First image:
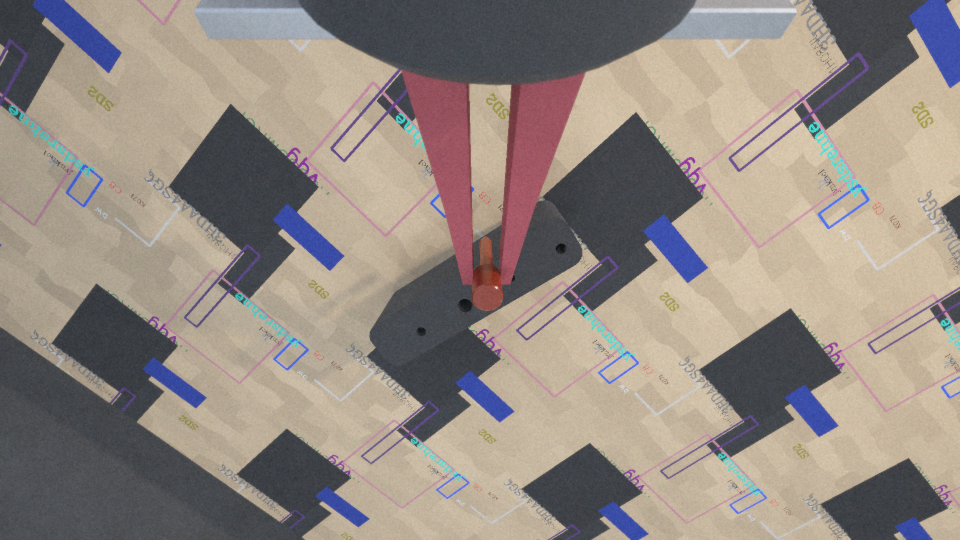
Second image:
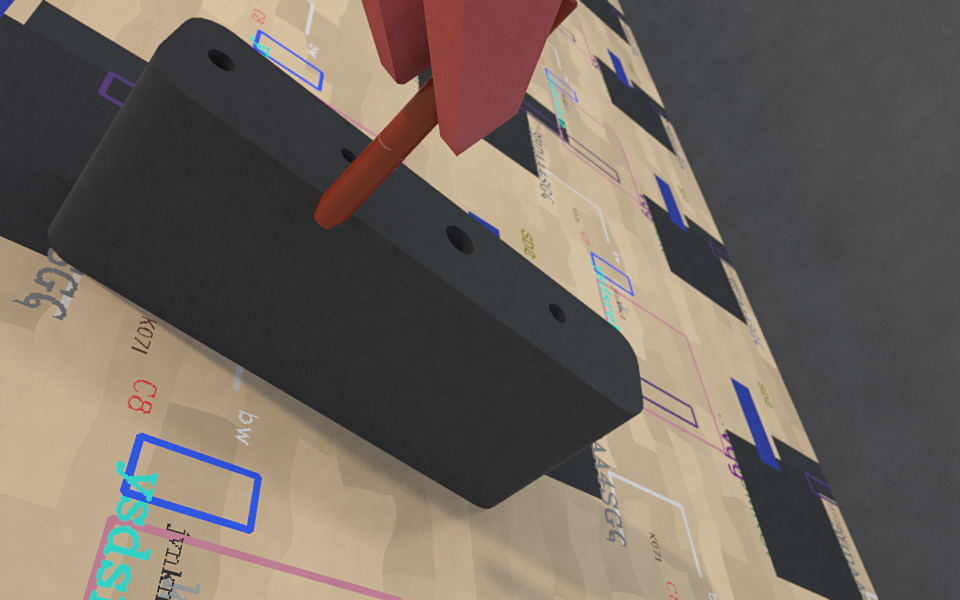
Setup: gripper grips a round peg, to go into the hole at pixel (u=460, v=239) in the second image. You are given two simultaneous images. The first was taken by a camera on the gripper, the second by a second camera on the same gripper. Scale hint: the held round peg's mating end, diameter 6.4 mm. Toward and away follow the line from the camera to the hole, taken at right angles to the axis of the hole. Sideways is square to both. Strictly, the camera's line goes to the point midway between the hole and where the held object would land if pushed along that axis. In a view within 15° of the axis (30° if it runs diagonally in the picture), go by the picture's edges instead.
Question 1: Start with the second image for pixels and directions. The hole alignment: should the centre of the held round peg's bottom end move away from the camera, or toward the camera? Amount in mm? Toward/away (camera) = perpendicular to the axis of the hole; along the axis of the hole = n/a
away, 34 mm

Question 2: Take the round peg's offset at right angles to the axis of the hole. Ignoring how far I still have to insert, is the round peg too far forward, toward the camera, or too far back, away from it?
It's too far forward.

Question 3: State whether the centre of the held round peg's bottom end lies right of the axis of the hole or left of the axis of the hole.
left

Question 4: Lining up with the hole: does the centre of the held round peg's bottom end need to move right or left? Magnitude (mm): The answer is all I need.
right, 23 mm

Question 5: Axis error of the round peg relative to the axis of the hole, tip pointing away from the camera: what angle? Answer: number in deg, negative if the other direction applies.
-8

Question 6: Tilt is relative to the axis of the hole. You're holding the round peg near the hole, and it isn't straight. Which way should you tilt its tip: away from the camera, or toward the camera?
away
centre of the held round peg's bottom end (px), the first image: (485,239)
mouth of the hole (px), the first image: (465,305)
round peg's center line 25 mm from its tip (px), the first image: (486,260)
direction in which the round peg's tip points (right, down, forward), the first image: [0.00, -0.46, 0.89]
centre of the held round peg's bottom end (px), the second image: (322,221)
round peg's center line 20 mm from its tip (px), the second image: (390,148)
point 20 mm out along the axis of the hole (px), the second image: (518,184)
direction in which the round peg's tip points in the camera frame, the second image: [-0.69, 0.62, 0.38]
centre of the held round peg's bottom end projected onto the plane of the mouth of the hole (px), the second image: (321,222)
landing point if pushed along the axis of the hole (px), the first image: (485,239)

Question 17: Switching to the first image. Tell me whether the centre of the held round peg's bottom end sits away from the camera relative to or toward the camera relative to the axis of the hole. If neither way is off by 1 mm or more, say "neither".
toward
